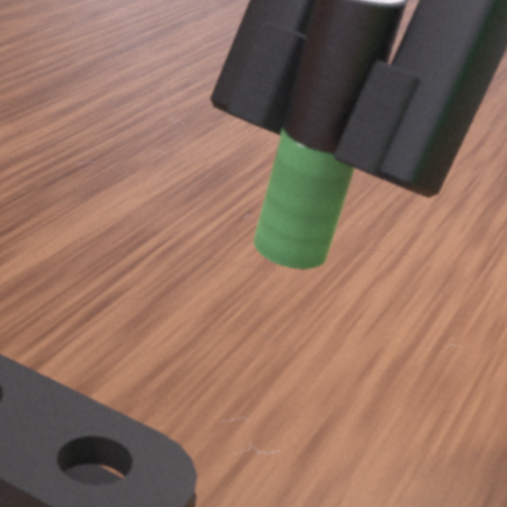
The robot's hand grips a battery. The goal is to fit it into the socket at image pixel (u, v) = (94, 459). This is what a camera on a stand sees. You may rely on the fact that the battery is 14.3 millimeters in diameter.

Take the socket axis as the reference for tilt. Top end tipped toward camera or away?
toward
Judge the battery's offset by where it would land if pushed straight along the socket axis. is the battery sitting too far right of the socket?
yes
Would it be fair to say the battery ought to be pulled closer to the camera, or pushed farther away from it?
pulled
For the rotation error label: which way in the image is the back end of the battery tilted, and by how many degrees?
Right, 5°
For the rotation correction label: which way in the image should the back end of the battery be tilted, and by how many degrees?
Left, 5°
